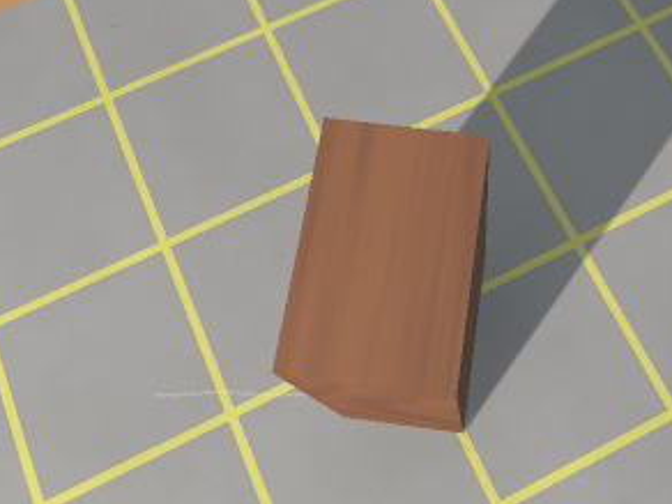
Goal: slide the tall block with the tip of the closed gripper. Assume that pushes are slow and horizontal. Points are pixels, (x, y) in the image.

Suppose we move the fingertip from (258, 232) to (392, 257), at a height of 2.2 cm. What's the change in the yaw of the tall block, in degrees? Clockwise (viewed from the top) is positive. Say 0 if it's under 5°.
28
